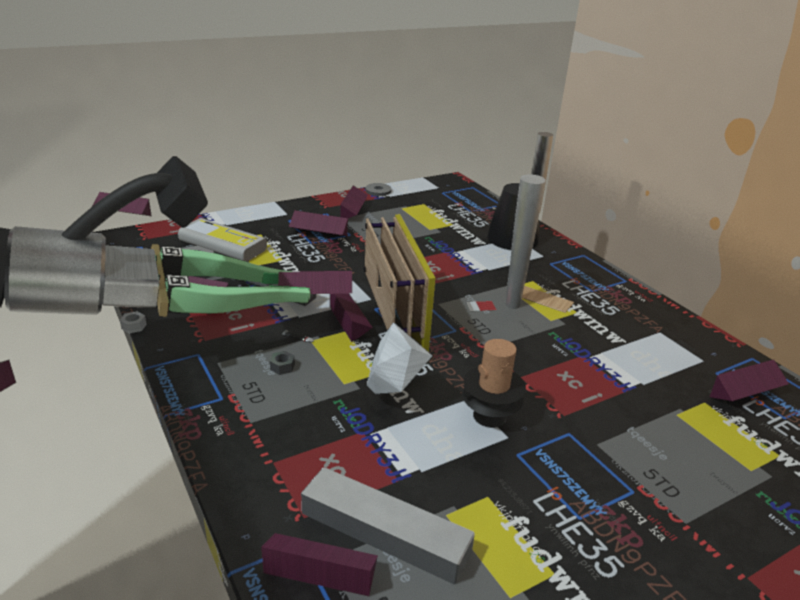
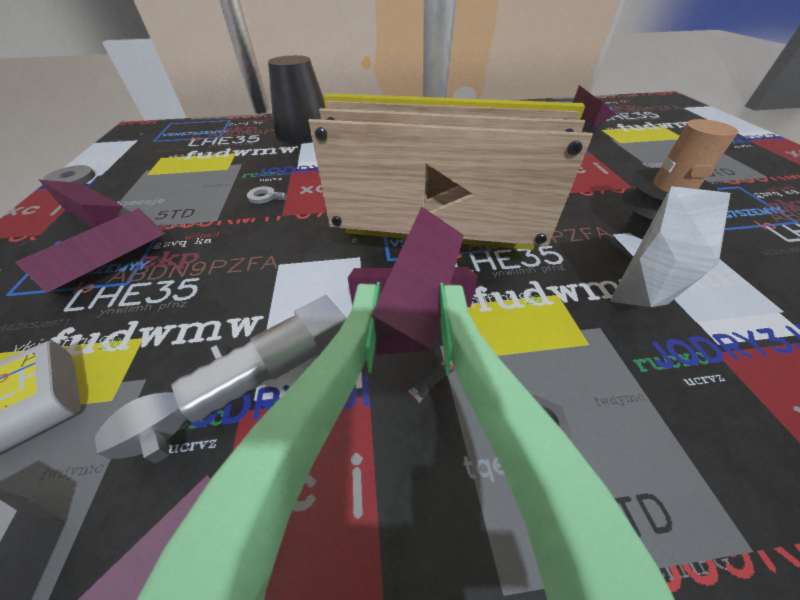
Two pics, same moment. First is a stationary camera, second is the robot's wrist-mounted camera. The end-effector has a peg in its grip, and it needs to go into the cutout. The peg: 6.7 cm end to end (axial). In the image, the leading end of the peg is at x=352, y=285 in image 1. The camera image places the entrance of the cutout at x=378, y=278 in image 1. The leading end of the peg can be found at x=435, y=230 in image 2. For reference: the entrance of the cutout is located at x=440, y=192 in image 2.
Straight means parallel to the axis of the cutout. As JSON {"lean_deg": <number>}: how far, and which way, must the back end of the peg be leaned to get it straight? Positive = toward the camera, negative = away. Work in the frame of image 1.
{"lean_deg": 6.3}
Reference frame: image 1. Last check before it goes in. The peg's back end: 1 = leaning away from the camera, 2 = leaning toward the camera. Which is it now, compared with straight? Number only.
1
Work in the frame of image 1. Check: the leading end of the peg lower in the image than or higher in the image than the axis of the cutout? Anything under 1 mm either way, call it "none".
Lower
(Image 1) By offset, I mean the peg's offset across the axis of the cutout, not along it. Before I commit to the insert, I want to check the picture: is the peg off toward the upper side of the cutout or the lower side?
It's off toward the lower side in the picture.
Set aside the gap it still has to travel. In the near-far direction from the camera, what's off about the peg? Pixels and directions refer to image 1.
It's too far from the camera.
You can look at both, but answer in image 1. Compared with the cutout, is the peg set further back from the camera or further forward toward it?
Further back
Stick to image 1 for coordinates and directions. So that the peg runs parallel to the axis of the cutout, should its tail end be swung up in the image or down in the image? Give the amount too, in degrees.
Down, 3.5°
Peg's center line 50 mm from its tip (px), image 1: x=297, y=286
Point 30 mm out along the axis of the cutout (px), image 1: x=346, y=280
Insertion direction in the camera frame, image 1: [0.97, -0.08, 0.22]
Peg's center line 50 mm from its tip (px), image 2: x=406, y=305
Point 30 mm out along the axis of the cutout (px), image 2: x=435, y=226
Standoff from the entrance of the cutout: 24 mm
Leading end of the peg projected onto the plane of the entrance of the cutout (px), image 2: x=439, y=203
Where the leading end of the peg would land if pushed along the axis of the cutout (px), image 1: x=377, y=284
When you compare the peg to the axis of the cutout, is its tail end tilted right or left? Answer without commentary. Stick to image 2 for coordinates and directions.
Left
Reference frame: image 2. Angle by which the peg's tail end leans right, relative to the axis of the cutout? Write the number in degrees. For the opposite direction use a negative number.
-7.2
